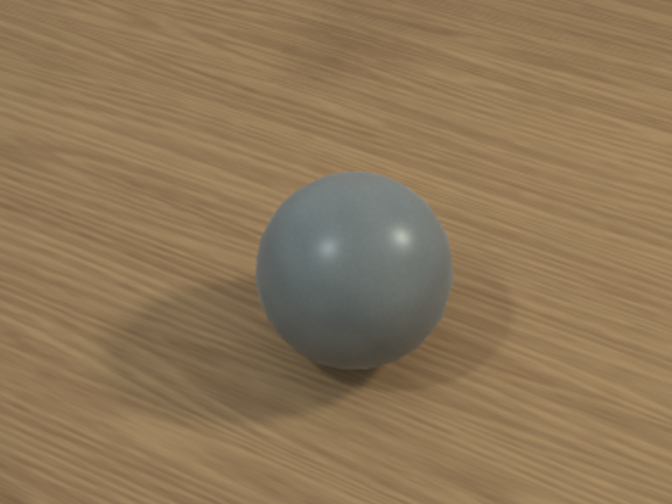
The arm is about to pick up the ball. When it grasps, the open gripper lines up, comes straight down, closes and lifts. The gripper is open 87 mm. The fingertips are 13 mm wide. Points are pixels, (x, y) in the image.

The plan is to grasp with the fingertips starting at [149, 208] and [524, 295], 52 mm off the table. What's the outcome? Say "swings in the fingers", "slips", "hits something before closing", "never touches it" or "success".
never touches it
